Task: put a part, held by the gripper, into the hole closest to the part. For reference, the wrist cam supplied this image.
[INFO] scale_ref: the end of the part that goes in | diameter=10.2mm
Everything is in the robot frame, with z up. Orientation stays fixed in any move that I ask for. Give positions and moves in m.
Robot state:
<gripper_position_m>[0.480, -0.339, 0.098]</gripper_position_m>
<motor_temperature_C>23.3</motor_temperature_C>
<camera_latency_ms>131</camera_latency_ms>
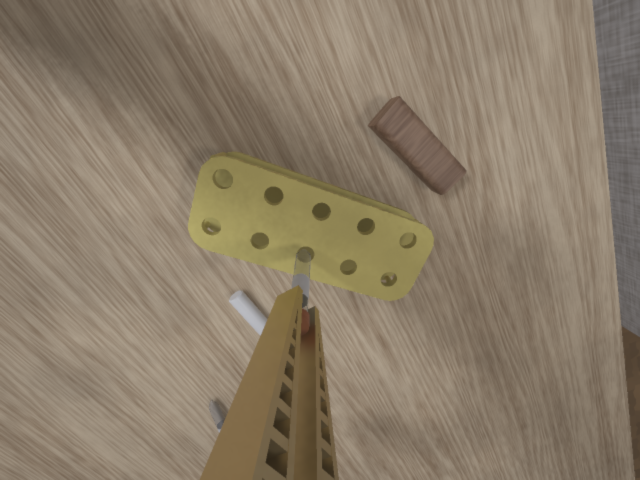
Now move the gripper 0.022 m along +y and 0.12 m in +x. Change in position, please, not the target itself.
[0.120, 0.022, 0.000]
